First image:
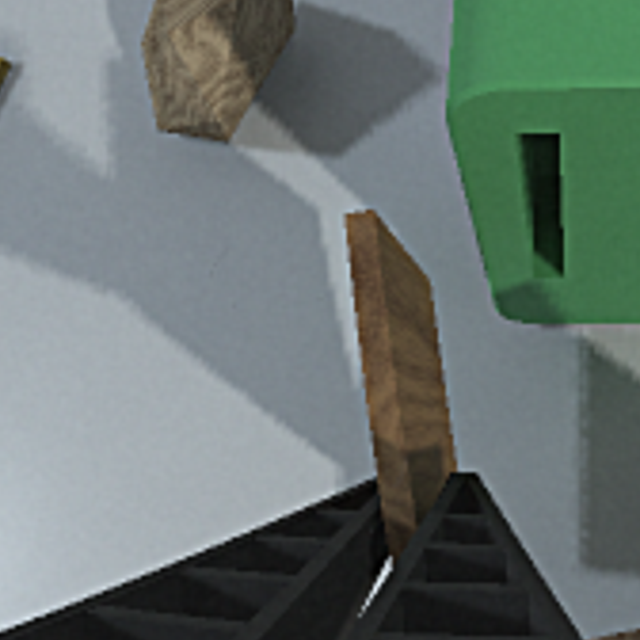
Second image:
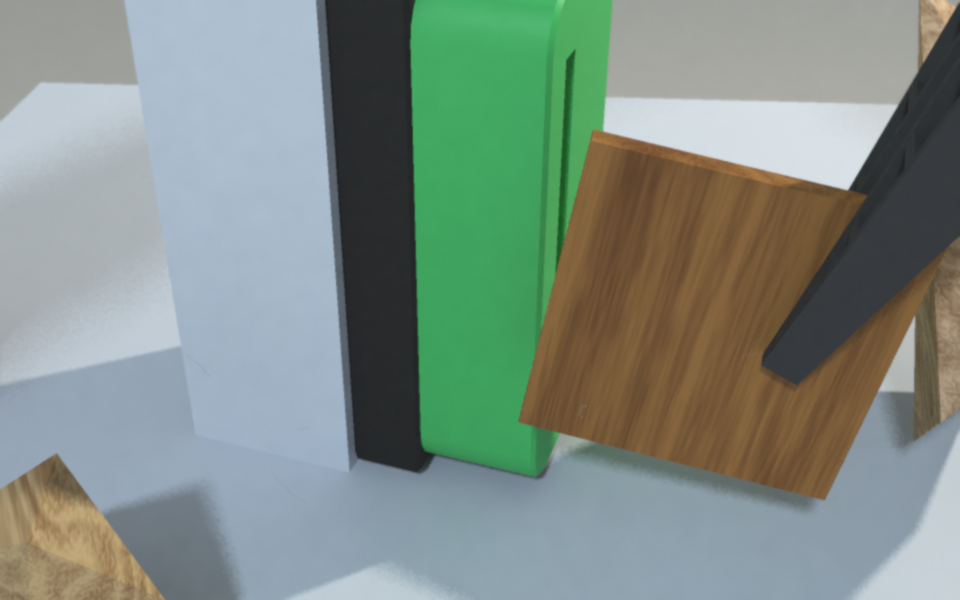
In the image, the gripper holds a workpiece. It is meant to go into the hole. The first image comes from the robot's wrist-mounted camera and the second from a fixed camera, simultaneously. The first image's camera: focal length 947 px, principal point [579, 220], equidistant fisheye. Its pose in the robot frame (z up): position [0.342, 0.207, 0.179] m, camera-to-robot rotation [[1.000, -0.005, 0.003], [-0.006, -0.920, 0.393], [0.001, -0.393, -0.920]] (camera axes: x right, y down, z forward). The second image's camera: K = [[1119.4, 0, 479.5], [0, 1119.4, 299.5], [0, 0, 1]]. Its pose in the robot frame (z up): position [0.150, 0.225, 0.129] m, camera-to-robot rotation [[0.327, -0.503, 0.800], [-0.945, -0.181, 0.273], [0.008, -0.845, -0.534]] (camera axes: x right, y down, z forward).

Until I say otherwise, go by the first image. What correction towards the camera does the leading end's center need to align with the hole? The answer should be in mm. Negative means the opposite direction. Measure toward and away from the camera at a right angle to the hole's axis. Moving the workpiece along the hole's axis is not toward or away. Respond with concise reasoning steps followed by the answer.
The first image: leading end at [394, 252], hole at [544, 218]
The second image: leading end at [552, 286], hole at [562, 207]
Let g be the gap along the axis, d the offset away from the first image's camera, and s the offset to the right in the first image
s ≈ -25.5 mm
In the first image it looks 6.1 mm out along the axis: 0.92 g + 0.39 d + 0.03 s = 6.1
In the second image it looks 13.9 mm across the axis (down is positive): 0.93 d - 0.36 s = 13.9
Solving: g = 5.3 mm, d = 5.1 mm
So: 5.1
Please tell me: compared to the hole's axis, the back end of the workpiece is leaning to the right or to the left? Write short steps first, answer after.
Leading end at [394, 252]
30 mm back along its center line: [417, 424]
If it were straight, that would be at [384, 423]
The difference has a component of 31.4 px to the right
At about 5.99 px/mm, that's 31.4 / 5.99 = 5.2 mm
Its back end leans asin(5.2 / 30) = 10° that way, so its leading end points to the left
So: right
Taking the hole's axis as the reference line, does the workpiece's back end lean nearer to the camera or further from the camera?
further
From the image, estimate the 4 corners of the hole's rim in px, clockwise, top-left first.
[514, 133], [559, 133], [564, 278], [533, 278]
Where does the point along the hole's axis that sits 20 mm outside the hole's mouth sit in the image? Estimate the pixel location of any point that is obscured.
[543, 330]
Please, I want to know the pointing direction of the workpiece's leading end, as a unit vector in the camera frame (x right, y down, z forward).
[-0.16, -0.96, 0.23]
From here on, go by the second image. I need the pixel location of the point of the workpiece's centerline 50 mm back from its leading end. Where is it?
[836, 357]
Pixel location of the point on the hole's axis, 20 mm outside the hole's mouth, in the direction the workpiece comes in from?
[665, 223]
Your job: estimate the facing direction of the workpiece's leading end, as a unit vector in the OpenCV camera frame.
[-0.97, -0.24, 0.05]
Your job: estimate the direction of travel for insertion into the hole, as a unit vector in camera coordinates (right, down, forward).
[-0.94, -0.18, 0.27]
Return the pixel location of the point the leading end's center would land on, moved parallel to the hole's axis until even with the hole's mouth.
[522, 281]
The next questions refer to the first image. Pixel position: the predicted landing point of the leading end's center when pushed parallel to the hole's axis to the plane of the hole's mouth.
[396, 223]
